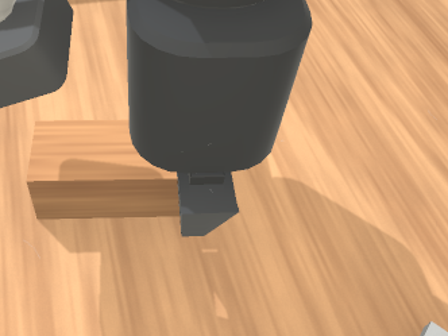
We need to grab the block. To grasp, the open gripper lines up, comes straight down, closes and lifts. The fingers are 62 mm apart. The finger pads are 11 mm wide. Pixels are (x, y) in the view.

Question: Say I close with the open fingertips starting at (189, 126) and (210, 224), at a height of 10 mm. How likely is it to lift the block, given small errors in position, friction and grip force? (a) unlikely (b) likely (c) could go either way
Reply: c
